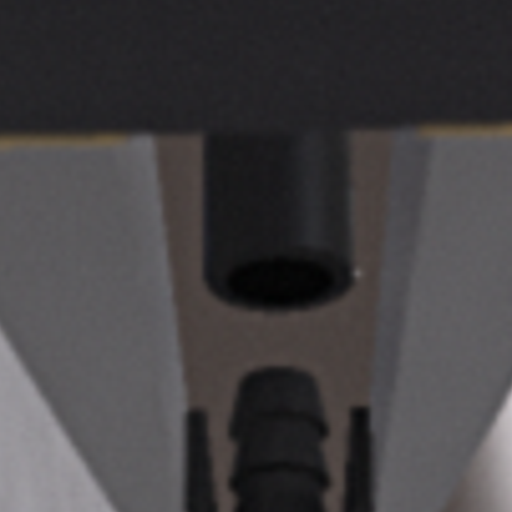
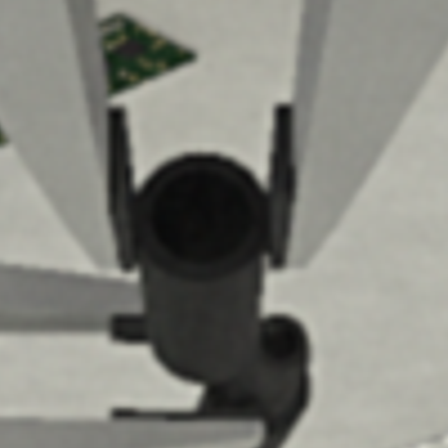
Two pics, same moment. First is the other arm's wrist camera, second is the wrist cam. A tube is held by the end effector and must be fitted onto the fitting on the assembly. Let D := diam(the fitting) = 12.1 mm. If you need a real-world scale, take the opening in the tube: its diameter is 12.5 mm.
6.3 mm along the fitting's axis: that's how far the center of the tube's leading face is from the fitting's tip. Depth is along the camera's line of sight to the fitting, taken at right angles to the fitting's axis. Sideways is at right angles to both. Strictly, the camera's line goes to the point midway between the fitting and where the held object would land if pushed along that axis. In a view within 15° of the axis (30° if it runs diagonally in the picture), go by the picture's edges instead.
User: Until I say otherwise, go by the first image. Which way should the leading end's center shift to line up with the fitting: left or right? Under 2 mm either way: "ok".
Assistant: ok

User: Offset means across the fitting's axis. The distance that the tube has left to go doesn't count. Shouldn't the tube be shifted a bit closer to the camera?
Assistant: No

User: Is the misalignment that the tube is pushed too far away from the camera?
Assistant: No

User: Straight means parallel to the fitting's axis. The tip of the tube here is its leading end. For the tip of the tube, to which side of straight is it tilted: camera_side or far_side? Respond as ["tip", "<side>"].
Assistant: ["tip", "far_side"]
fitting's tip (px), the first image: (277, 384)
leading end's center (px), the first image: (280, 282)
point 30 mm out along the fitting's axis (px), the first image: (273, 167)
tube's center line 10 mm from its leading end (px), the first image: (278, 201)
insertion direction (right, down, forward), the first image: [0.01, 0.96, -0.28]
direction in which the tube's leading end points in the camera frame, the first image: [0.01, 0.98, -0.20]
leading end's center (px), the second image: (202, 331)
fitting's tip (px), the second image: (279, 341)
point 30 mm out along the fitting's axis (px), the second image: (308, 281)
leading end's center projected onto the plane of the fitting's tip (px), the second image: (199, 343)
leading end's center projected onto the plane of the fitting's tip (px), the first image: (281, 332)
